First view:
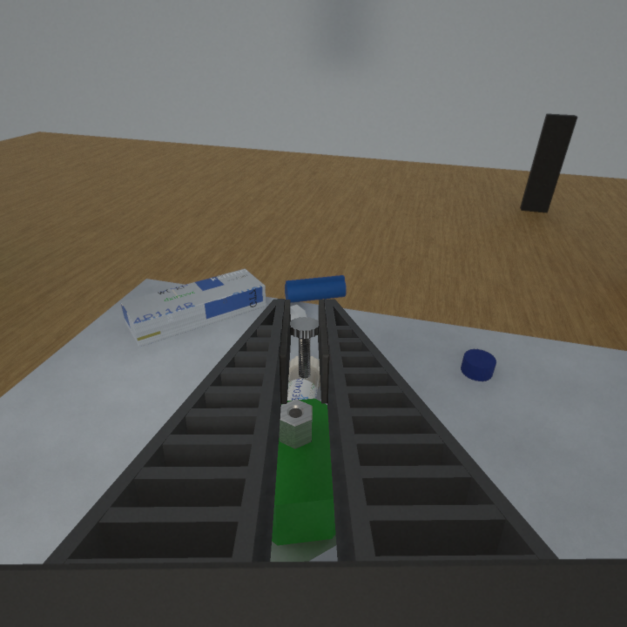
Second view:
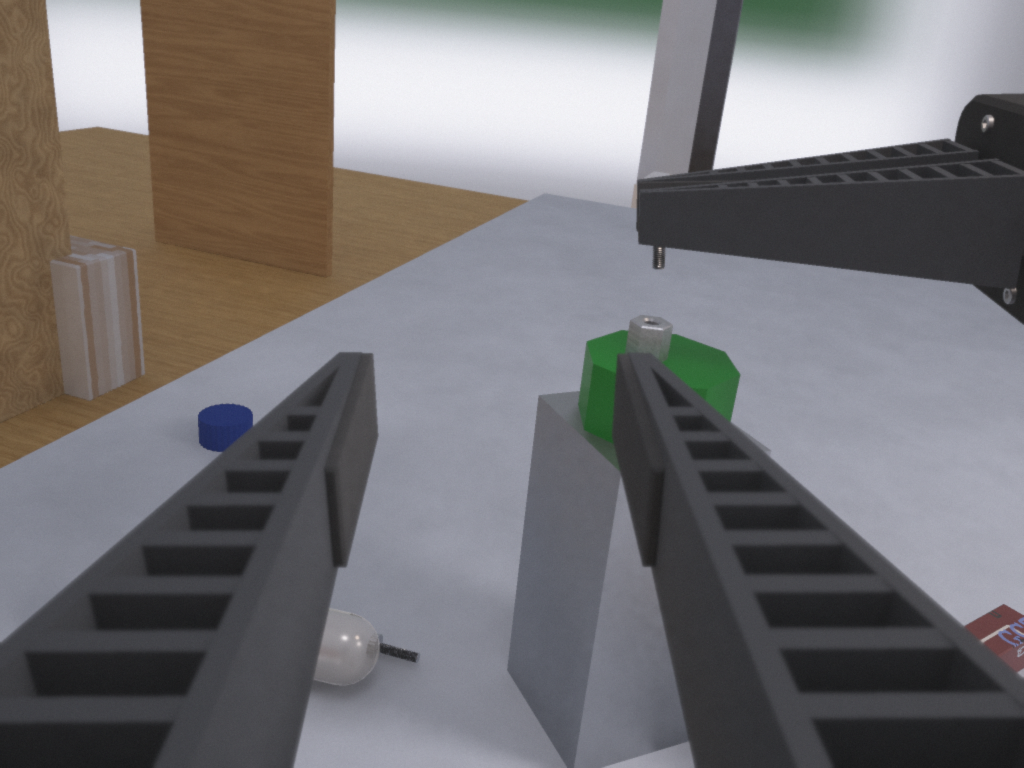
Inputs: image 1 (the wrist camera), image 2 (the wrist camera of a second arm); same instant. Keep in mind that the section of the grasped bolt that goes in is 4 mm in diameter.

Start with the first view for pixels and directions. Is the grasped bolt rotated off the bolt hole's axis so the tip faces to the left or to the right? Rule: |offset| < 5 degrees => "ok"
ok
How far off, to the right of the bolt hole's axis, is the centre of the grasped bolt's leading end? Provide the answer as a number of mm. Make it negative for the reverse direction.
+3
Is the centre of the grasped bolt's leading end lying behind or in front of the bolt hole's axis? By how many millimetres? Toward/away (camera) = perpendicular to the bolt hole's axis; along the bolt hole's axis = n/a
0 mm
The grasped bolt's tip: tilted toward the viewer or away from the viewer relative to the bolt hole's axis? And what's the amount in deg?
toward, 7 degrees
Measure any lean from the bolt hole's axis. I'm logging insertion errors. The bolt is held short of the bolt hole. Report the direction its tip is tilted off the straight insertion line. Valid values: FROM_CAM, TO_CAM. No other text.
TO_CAM
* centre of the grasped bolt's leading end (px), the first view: (304, 375)
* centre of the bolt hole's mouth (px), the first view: (295, 411)
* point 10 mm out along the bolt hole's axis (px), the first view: (295, 389)
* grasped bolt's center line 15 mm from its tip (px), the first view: (304, 335)
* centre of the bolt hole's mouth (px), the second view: (651, 321)
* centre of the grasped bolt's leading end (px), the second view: (658, 267)
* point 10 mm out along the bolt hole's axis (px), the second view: (656, 290)
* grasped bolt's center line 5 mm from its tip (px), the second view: (658, 251)
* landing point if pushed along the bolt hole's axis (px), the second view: (650, 318)
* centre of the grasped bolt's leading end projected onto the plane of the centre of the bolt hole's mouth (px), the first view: (304, 410)
